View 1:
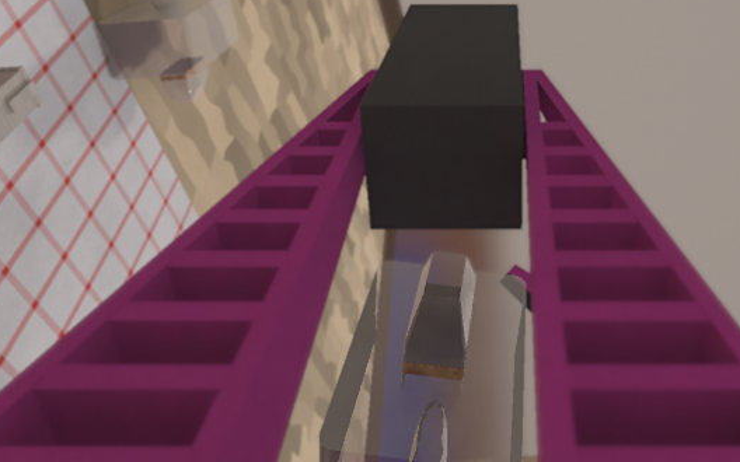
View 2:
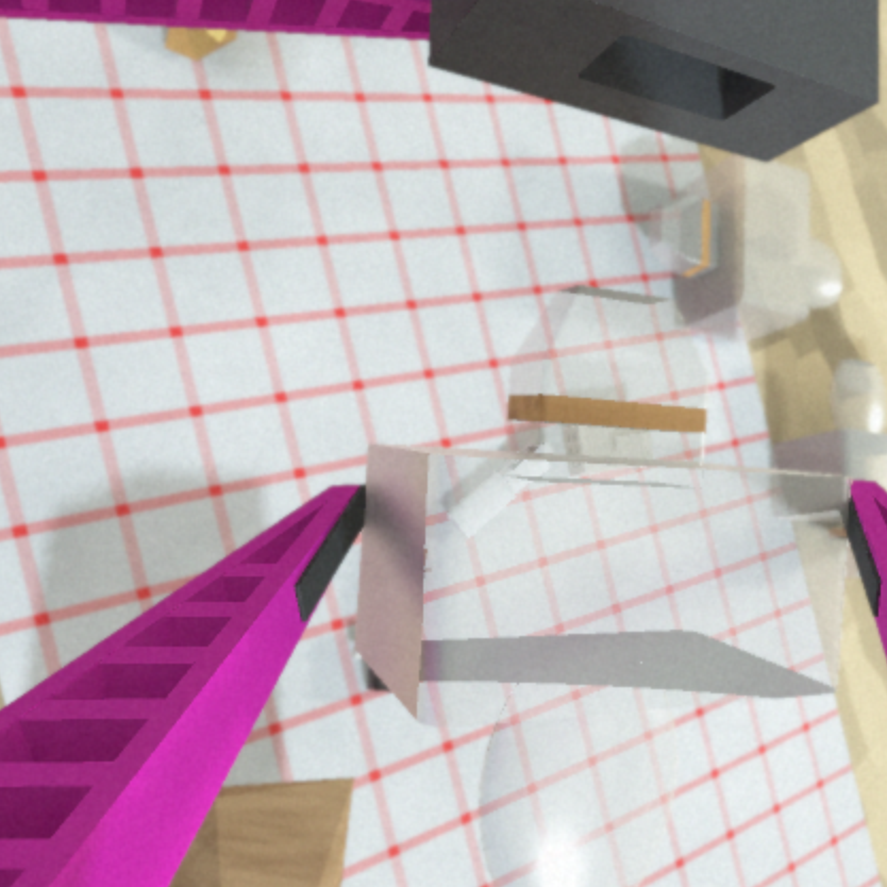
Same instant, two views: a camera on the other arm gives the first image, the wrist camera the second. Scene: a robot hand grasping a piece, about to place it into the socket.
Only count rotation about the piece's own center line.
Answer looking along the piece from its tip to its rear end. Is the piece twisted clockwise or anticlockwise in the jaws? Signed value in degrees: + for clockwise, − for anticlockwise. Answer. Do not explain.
-29

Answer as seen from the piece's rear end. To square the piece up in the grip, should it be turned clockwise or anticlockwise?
anticlockwise
